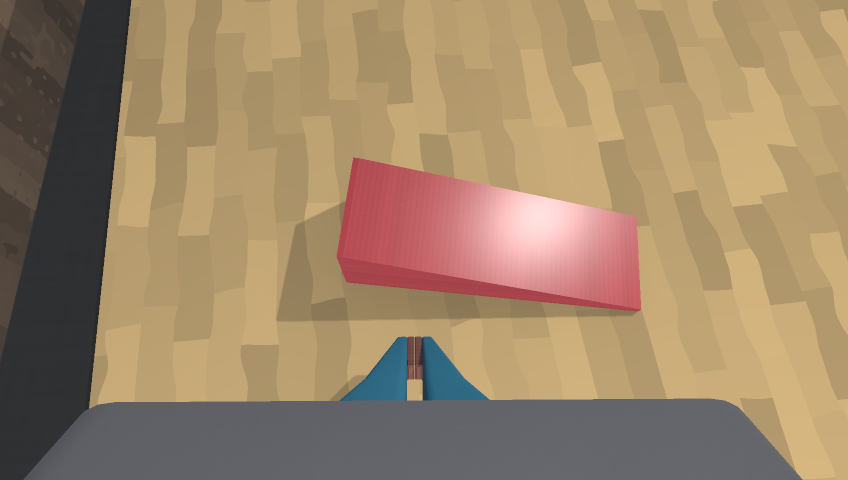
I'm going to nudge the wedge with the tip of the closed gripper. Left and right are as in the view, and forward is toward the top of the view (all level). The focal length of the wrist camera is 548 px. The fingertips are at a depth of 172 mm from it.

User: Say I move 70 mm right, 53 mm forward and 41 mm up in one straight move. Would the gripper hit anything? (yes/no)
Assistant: no

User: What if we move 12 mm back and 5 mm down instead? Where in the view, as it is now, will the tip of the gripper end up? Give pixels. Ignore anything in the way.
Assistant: (414, 385)

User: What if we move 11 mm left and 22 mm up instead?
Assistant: (373, 326)
